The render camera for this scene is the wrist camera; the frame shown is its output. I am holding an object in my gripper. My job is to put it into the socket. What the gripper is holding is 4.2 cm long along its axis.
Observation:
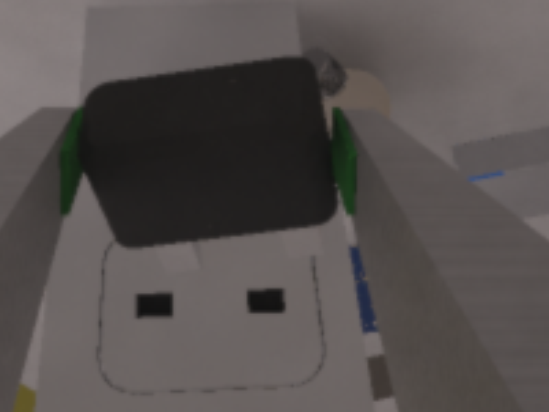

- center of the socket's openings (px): [210, 303]
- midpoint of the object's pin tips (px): [245, 255]
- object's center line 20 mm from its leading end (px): [222, 187]
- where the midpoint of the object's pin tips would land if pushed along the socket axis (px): [240, 324]
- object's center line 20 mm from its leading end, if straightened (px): [249, 188]
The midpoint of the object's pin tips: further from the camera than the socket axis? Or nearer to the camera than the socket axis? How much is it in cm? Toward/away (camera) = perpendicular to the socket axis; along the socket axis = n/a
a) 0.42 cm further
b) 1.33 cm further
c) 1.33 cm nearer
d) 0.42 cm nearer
d
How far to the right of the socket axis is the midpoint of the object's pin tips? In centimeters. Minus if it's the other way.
0.61
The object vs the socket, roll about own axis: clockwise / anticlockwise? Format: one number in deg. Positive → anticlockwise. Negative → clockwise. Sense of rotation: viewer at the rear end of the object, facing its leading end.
-2.5
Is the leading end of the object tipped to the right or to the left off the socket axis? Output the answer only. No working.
right
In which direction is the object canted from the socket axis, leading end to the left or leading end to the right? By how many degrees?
12.7° right
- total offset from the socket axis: 0.74 cm
